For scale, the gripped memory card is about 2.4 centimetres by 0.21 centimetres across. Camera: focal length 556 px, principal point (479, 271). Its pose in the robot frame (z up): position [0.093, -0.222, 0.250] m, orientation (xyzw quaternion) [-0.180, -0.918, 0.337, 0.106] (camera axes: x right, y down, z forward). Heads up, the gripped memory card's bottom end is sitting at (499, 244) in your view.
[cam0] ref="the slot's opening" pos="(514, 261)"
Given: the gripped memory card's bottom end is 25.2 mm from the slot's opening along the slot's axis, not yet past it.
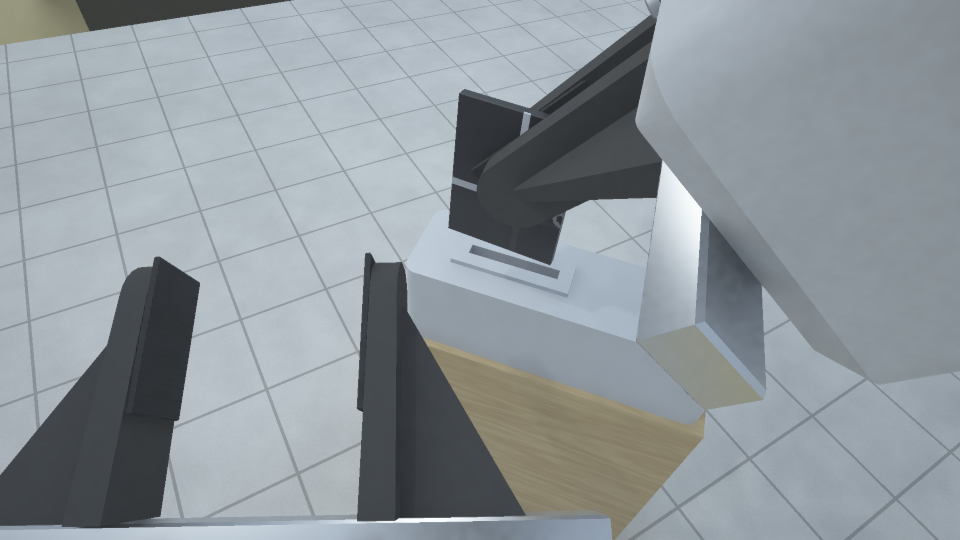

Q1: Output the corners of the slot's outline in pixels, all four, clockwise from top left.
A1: (472, 244), (560, 270), (557, 279), (468, 252)
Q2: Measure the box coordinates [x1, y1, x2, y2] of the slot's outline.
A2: [468, 244, 560, 279]
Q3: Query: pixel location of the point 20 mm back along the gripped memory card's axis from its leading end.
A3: (512, 166)
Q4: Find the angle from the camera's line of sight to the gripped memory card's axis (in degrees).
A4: 50
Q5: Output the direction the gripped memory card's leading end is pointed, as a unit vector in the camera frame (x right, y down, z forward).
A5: [-0.10, 0.72, 0.69]
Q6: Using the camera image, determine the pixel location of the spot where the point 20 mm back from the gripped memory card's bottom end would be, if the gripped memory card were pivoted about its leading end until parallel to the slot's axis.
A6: (510, 171)
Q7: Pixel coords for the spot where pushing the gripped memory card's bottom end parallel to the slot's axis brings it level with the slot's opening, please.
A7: (489, 313)
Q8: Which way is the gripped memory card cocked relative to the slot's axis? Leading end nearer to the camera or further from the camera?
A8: nearer
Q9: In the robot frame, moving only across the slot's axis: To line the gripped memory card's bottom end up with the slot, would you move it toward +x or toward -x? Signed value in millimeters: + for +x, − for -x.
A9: -13.7
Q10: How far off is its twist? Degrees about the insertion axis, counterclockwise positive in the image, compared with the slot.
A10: -5
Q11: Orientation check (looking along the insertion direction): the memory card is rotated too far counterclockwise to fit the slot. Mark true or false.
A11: False
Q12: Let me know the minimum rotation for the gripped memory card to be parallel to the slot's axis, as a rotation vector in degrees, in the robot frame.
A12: [-4, 3, 0]
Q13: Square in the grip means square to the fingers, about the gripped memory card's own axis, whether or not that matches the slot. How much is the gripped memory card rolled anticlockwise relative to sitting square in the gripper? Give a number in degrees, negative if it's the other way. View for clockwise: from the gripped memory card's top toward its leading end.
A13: -7
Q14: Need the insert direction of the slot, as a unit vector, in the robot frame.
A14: [0.00, 0.00, -1.00]
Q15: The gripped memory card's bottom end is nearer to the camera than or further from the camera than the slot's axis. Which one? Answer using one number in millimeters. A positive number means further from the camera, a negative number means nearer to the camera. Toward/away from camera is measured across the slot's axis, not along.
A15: -19.0
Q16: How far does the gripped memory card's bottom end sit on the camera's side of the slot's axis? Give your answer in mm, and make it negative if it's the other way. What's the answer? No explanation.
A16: 19.0
